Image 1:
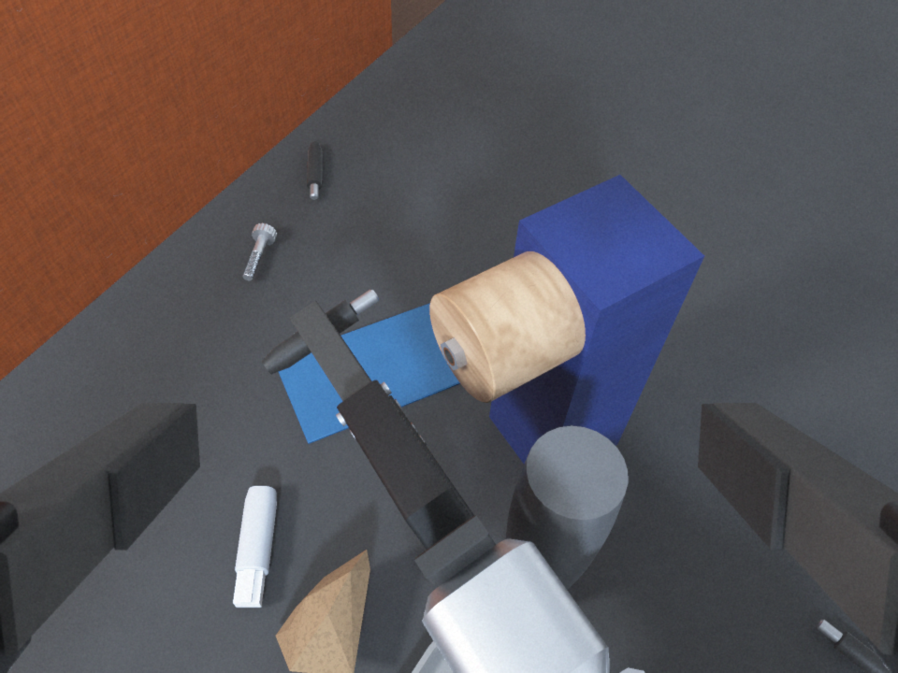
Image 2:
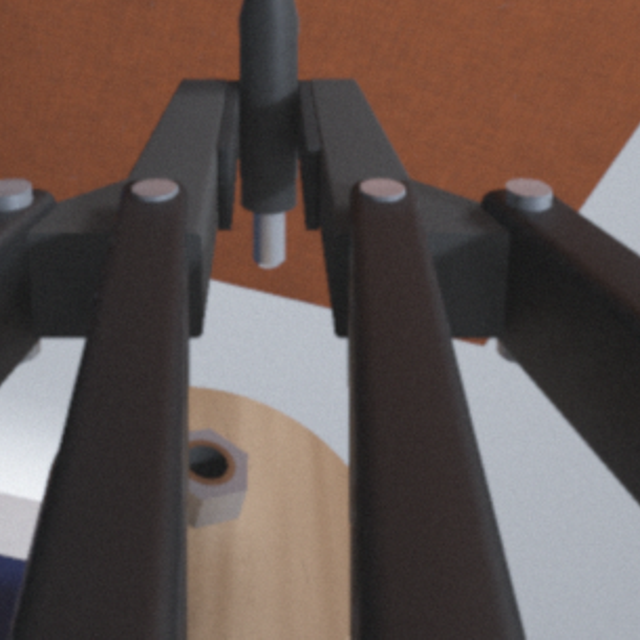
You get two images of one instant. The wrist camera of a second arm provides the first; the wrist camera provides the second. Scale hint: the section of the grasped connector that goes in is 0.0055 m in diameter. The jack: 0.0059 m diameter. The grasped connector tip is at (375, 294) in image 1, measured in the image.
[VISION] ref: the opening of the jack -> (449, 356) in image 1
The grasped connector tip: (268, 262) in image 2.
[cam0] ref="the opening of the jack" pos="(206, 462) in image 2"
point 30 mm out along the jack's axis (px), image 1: (378, 392)
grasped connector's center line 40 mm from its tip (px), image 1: (288, 352)
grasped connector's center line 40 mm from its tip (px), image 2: (268, 35)
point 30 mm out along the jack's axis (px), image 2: (265, 255)
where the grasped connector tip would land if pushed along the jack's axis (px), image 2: (252, 318)
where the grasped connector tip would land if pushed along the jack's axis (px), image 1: (400, 282)
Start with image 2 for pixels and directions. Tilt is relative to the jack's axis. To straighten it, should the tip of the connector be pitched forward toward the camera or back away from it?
The tip should be pitched forward toward the camera.
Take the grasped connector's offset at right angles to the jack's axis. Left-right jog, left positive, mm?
0.7 mm
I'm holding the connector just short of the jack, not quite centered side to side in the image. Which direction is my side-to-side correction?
Leftward.
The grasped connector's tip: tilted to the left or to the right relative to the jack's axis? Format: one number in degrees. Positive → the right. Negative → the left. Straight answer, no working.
+14.7
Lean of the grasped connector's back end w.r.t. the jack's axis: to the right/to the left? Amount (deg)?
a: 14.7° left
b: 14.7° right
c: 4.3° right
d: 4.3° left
a
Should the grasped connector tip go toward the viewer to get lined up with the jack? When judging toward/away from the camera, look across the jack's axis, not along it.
yes
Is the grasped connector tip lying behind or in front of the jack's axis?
behind
